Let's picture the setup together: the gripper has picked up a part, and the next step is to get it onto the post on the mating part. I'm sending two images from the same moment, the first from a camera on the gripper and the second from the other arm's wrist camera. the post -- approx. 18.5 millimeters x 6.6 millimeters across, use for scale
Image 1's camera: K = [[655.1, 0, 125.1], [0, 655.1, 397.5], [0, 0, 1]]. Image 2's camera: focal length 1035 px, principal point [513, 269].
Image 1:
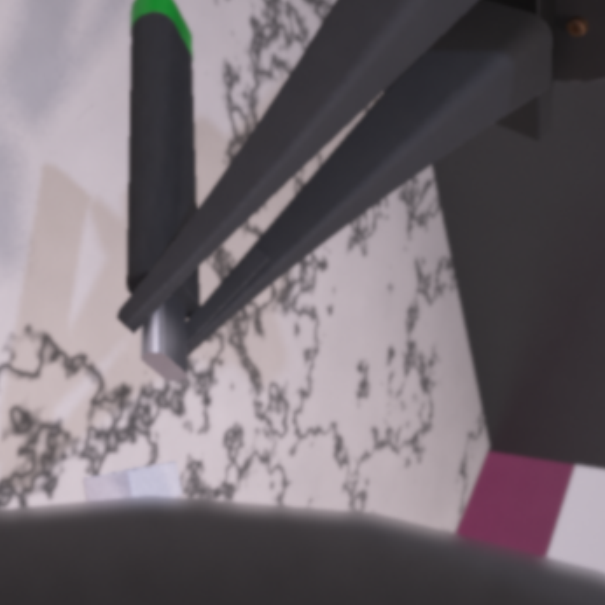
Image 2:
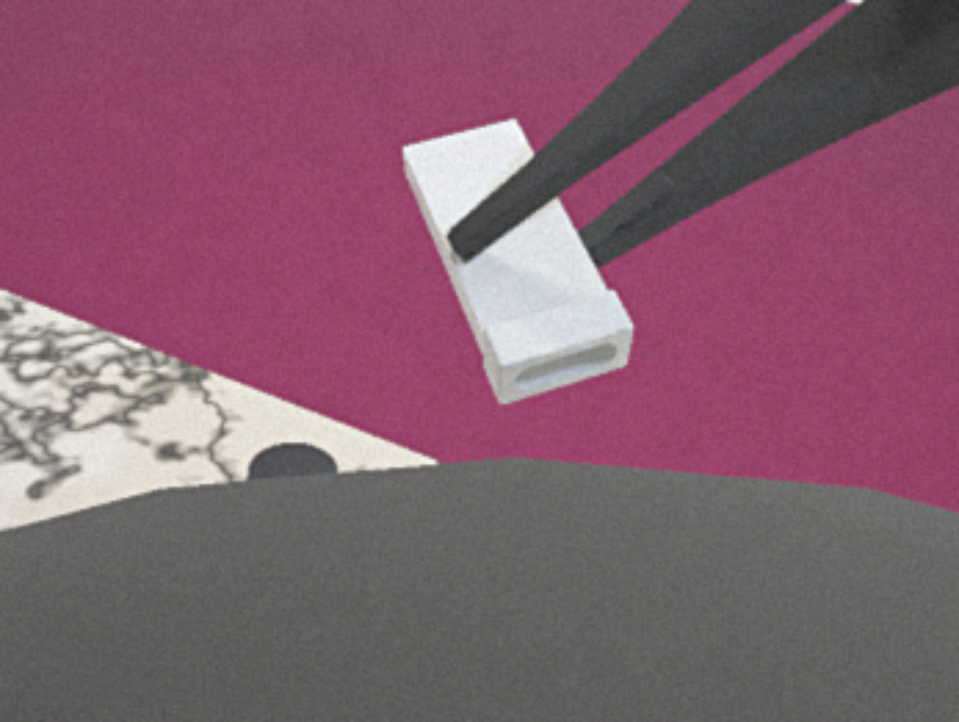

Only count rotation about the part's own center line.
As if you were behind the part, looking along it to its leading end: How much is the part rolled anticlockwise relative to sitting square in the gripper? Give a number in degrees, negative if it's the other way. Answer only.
27

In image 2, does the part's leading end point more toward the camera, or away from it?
toward

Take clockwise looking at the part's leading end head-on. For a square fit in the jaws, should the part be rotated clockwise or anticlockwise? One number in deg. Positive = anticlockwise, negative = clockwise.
27
